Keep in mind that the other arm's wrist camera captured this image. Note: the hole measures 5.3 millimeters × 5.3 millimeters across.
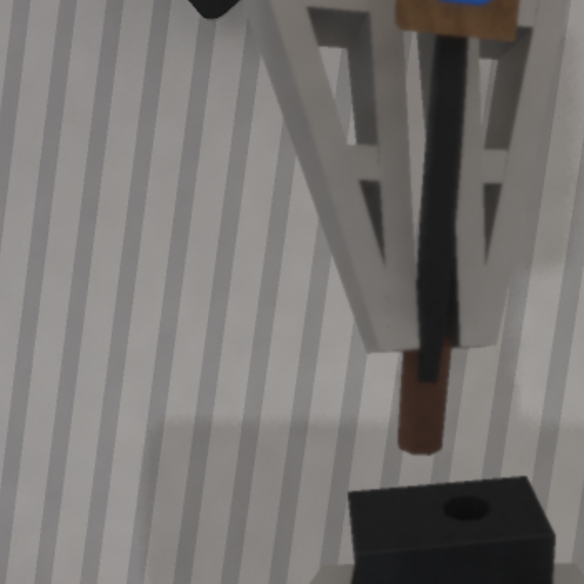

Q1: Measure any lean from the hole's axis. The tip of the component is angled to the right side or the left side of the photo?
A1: It is angled to the left side.
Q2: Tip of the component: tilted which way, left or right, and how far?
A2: 6° to the left
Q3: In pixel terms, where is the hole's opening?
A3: (467, 508)
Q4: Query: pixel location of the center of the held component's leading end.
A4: (419, 445)
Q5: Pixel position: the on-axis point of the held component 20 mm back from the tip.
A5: (434, 249)
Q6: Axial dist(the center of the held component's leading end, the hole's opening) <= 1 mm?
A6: No
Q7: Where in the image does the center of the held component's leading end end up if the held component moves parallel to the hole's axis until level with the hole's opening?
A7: (422, 509)
